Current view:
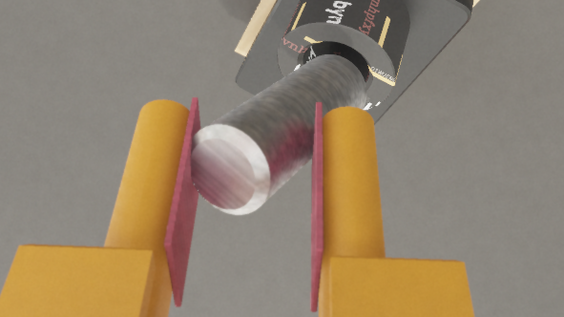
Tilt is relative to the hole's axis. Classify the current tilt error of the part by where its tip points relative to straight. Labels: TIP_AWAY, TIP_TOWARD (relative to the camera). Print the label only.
TIP_AWAY
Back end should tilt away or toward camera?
away
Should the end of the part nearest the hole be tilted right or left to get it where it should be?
left
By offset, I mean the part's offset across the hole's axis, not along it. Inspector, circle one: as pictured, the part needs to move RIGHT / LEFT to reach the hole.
Left
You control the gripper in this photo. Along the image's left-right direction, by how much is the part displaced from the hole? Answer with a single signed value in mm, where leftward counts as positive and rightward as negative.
-2 mm
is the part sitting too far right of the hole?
yes
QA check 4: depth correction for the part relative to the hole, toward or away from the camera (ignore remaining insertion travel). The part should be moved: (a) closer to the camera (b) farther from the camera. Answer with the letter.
b
